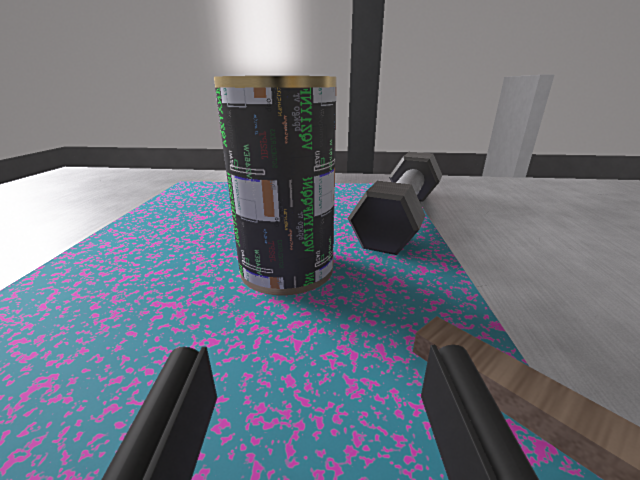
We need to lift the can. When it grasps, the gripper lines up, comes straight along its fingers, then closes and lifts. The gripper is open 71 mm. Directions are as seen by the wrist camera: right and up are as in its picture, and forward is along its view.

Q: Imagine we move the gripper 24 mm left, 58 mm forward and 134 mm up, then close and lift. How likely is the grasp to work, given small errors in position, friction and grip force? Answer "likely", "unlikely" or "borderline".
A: borderline

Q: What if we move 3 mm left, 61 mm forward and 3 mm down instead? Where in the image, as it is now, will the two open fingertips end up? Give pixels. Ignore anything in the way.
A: (245, 329) and (380, 328)

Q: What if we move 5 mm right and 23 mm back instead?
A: (201, 408) and (471, 406)
